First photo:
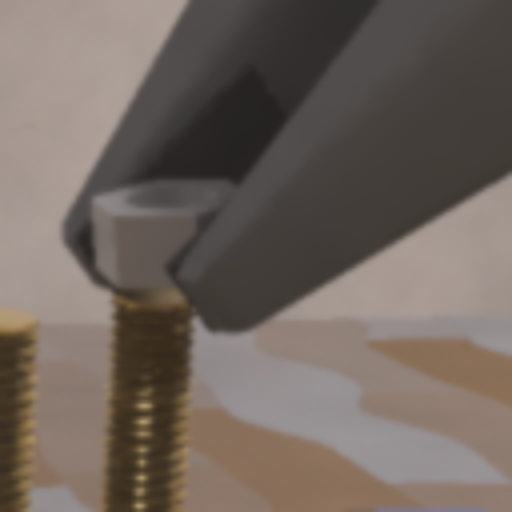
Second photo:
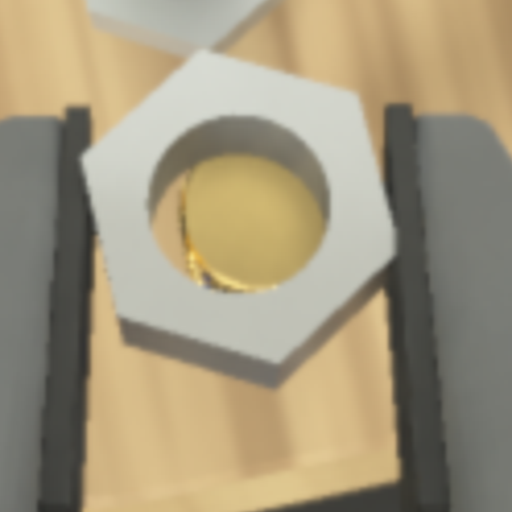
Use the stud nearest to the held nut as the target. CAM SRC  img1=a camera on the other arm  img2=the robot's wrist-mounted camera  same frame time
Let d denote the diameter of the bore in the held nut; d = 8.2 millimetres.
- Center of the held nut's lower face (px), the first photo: (176, 271)
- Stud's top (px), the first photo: (154, 295)
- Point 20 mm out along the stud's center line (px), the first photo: (167, 73)
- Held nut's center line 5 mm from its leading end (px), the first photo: (172, 217)
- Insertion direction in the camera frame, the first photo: [-0.06, 0.99, 0.10]
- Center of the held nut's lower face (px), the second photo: (238, 238)
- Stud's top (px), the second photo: (259, 211)
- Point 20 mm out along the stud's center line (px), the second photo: (266, 164)
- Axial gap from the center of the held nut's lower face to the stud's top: 2.3 mm
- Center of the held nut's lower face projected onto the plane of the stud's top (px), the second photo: (238, 242)
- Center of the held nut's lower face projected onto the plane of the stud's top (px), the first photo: (175, 296)
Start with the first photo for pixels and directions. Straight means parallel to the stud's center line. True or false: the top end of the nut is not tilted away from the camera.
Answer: True
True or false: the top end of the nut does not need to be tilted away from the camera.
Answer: False
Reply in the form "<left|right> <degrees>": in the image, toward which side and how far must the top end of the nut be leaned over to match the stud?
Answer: right 7.2
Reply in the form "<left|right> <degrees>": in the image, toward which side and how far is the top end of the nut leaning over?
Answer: left 7.2
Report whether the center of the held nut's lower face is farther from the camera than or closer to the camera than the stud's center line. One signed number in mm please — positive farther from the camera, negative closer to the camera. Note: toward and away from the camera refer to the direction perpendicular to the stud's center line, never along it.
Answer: 0.0
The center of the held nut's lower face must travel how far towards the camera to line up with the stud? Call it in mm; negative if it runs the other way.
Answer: 0.0
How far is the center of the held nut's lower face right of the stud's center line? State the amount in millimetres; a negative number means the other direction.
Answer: 1.8
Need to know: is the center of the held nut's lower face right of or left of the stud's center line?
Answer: Right
